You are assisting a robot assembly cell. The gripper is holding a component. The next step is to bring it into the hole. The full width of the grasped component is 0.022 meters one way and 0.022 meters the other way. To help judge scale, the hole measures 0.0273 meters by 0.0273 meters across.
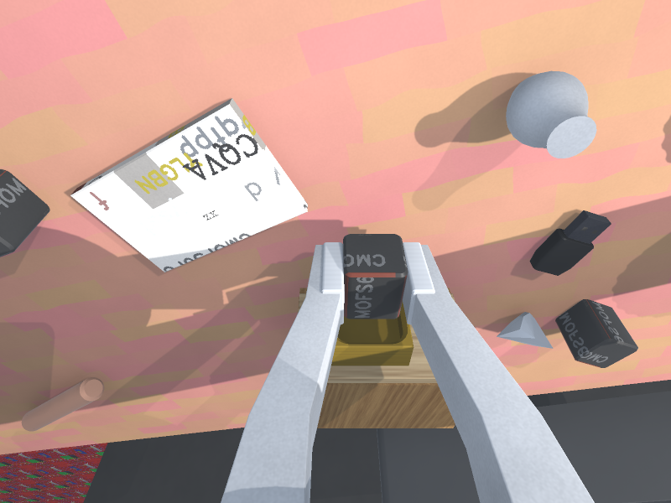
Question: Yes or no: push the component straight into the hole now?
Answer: Yes. It's lined up and straight, so push it straight in.
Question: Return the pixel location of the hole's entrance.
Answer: (368, 312)
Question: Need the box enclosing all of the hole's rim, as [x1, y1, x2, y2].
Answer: [335, 287, 405, 340]
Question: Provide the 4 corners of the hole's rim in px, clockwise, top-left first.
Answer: (335, 287), (397, 287), (405, 340), (335, 340)
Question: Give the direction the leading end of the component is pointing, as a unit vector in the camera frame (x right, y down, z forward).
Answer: [0.00, 0.71, 0.70]
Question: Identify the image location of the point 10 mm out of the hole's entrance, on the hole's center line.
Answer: (369, 296)
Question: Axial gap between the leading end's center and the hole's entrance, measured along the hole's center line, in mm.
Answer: 8 mm
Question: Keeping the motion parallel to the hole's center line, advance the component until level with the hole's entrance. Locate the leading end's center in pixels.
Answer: (368, 310)
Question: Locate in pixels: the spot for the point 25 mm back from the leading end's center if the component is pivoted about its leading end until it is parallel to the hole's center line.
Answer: (374, 253)
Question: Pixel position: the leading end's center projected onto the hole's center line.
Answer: (369, 299)
